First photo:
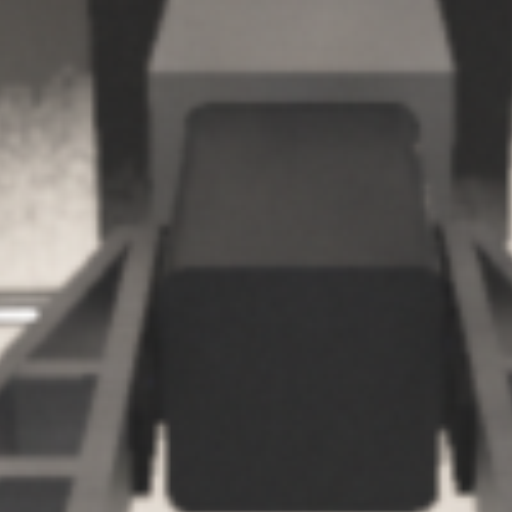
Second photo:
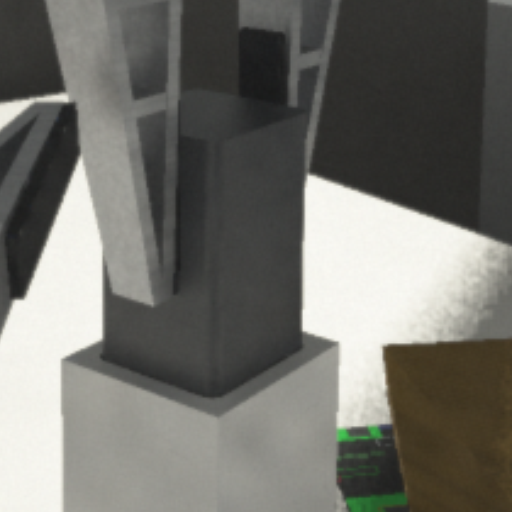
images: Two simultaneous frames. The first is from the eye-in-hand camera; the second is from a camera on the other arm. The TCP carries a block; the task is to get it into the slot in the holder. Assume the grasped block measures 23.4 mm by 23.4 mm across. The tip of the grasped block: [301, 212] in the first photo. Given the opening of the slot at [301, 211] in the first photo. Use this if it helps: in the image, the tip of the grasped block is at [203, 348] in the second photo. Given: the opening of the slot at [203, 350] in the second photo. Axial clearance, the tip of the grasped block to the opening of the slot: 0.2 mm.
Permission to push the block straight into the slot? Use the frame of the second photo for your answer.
Yes. It's lined up and straight, so push it straight in.
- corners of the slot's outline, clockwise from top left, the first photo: [183, 103], [419, 102], [415, 315], [189, 316]
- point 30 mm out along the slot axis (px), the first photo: [300, 349]
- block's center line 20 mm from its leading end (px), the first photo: [301, 299]
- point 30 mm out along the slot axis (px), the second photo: [205, 164]
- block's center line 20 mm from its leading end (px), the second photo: [204, 226]
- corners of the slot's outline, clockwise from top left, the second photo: [93, 356], [194, 307], [310, 344], [214, 401]
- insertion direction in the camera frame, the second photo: [-0.02, 0.99, 0.14]
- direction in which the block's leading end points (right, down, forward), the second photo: [-0.02, 0.99, 0.14]
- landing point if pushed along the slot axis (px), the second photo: [203, 350]
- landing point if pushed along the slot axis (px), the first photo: [301, 211]
